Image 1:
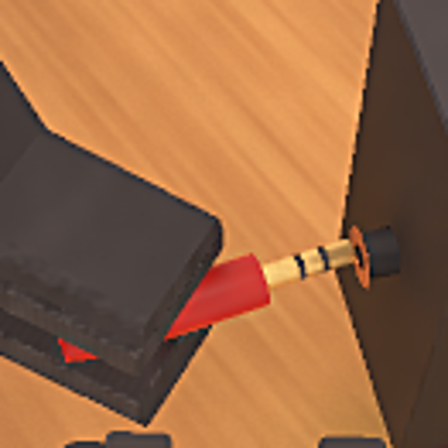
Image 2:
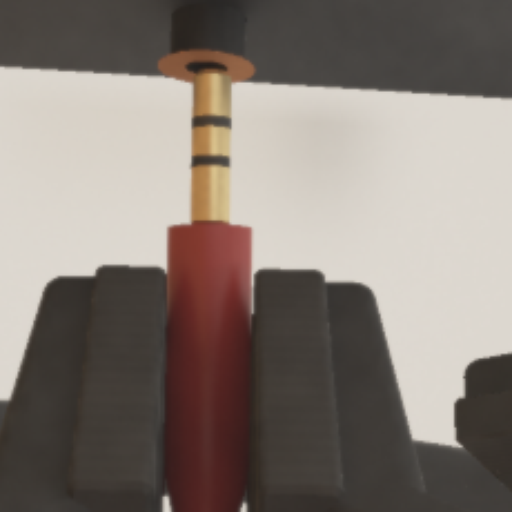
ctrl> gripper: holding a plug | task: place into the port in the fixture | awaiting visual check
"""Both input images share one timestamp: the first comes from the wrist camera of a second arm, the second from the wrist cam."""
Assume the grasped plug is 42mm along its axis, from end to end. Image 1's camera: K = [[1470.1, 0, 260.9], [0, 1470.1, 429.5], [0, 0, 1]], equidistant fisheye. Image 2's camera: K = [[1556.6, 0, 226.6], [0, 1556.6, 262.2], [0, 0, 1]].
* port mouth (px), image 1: [360, 257]
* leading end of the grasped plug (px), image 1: [352, 249]
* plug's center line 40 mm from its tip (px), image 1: [76, 339]
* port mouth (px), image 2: [206, 67]
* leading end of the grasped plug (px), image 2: [212, 72]
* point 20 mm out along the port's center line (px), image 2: [194, 285]
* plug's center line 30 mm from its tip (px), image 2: [207, 410]
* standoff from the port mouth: 0.8 mm
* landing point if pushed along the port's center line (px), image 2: [212, 63]
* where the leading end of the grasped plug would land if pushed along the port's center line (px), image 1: [358, 248]

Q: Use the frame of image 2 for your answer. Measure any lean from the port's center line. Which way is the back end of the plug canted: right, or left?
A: It's canted right.

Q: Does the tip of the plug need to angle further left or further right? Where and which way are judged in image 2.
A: Further right

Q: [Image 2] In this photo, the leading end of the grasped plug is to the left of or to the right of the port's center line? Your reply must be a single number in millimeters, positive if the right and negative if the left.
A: +0.5

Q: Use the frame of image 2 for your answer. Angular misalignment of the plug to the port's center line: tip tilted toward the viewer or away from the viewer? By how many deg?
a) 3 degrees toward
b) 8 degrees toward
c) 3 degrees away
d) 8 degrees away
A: b

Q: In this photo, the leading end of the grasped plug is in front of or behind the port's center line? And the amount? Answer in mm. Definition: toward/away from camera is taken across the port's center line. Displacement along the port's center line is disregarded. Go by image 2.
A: in front, 1.1 mm
